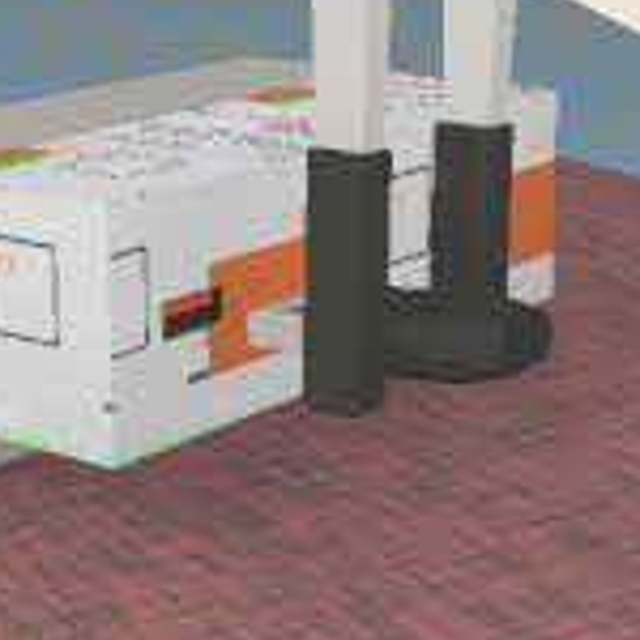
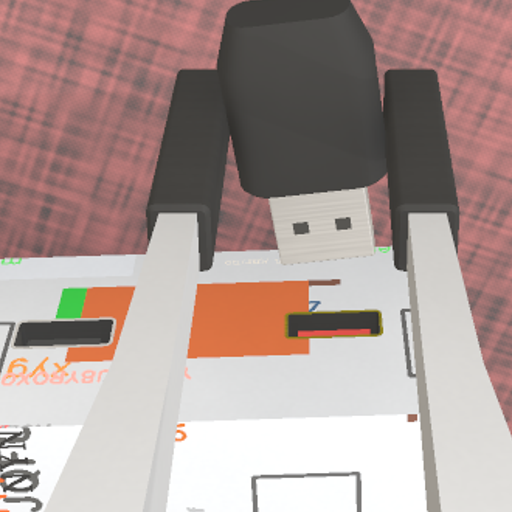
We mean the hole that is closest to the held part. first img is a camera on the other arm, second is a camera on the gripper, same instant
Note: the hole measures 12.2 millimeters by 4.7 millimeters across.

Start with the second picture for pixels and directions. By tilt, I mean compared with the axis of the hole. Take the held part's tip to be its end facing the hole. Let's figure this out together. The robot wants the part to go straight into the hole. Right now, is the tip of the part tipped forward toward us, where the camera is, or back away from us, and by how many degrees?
Back away from us, 3 degrees.
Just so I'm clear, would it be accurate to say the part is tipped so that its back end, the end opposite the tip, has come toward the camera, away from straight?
Yes
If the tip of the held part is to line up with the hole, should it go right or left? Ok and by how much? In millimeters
Right, 0.4 mm
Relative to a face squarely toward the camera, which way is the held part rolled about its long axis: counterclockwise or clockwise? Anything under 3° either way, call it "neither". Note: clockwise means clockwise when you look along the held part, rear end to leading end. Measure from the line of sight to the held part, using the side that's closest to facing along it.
Clockwise
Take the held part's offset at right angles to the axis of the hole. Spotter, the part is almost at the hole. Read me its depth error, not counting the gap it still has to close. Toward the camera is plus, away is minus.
+1.1 mm
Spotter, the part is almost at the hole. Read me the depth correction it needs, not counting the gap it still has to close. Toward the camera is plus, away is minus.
-1.1 mm
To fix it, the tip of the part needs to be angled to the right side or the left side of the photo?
It needs to be angled to the left side.
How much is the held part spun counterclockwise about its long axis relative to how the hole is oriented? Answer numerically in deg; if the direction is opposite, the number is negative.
-1
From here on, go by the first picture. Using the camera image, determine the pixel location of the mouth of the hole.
[193, 312]
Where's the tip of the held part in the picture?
[271, 319]
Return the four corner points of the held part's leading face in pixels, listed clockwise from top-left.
[245, 311], [295, 293], [296, 327], [247, 346]
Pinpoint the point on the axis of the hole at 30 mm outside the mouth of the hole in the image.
[380, 350]
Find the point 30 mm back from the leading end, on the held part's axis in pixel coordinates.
[485, 339]
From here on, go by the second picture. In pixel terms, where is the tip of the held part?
[328, 250]
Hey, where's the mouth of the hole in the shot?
[333, 324]
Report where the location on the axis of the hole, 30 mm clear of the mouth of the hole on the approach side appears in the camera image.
[328, 129]
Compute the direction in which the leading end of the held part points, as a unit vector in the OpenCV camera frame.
[0.13, 0.86, 0.49]
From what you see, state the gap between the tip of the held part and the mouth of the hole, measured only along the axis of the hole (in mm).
12.7 mm
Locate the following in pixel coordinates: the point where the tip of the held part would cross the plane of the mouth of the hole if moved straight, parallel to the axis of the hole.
[330, 329]
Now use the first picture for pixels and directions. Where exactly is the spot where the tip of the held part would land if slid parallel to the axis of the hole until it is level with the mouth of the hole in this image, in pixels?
[195, 304]
